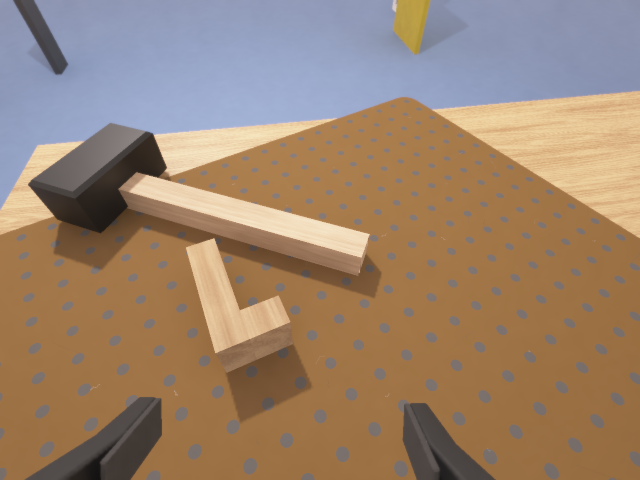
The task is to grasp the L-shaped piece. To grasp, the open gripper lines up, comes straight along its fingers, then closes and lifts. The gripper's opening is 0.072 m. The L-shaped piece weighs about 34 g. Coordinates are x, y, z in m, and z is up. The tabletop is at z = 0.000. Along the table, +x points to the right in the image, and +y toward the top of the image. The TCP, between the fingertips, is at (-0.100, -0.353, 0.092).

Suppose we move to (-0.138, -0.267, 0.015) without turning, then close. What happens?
It's held firmly, and lifts cleanly.
